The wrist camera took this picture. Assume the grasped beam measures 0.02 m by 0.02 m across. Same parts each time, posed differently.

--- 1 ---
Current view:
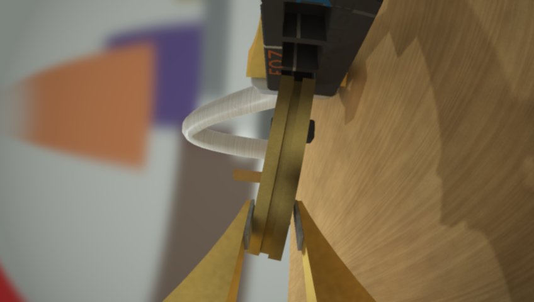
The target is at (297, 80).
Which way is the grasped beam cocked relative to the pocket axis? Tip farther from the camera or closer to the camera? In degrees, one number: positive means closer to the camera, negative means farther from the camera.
+6

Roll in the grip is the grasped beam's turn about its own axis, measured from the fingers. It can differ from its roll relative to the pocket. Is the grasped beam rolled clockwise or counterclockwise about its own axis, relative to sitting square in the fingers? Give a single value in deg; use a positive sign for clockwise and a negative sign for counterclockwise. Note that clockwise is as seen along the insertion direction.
-7
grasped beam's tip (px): (298, 84)
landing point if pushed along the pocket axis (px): (299, 79)
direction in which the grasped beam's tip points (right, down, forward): [0.20, -0.98, 0.10]

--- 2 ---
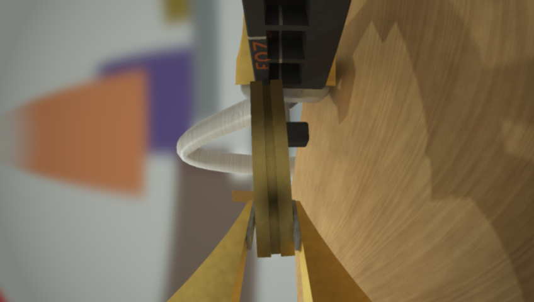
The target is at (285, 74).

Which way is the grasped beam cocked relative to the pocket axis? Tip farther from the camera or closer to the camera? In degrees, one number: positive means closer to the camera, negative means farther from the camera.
+5

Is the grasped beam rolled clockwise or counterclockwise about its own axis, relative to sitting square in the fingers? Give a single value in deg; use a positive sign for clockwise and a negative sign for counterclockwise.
0
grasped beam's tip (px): (266, 88)
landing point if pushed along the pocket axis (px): (266, 83)
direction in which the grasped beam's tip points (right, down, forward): [-0.05, -0.97, 0.23]

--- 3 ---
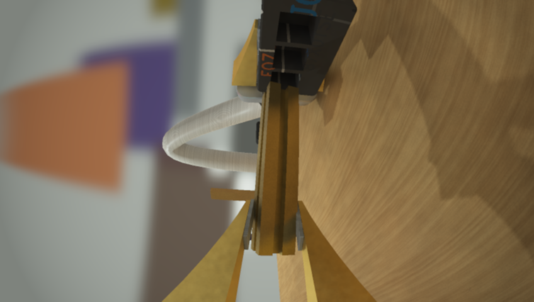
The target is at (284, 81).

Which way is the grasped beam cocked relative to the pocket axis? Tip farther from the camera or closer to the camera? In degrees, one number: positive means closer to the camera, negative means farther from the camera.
0

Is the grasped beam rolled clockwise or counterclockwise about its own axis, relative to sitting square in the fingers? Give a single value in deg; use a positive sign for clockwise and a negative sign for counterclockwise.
+18
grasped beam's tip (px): (279, 92)
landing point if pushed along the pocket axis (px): (279, 79)
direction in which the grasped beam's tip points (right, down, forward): [0.06, -0.95, 0.31]

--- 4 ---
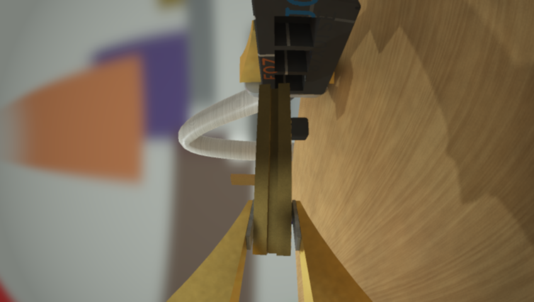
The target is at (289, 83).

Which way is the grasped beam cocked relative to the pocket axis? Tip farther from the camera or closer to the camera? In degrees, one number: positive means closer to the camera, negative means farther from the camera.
-5

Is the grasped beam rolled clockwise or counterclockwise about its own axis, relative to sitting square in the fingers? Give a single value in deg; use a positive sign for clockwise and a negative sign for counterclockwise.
-5
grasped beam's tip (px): (275, 92)
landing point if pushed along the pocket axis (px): (275, 84)
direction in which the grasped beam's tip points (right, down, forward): [0.02, -0.95, 0.31]

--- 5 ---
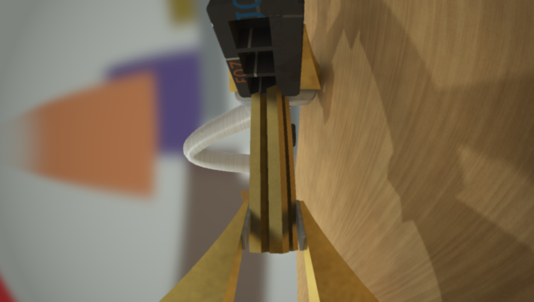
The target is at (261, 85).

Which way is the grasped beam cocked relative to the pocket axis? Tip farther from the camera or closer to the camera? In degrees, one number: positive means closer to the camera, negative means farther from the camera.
-5

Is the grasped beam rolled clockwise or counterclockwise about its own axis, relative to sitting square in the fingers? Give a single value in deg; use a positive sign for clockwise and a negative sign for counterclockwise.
-29
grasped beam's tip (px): (270, 97)
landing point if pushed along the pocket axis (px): (270, 86)
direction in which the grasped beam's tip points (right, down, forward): [-0.02, -0.92, 0.40]

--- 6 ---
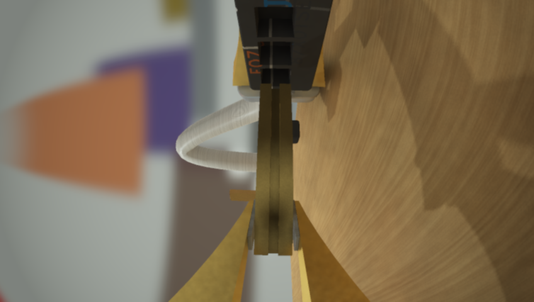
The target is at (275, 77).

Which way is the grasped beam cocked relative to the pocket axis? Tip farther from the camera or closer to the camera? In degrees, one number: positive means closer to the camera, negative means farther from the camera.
0

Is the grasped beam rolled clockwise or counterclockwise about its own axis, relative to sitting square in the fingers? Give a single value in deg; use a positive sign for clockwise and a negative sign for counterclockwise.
0
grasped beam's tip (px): (275, 92)
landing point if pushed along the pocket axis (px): (275, 77)
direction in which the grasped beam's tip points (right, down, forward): [0.02, -0.95, 0.31]
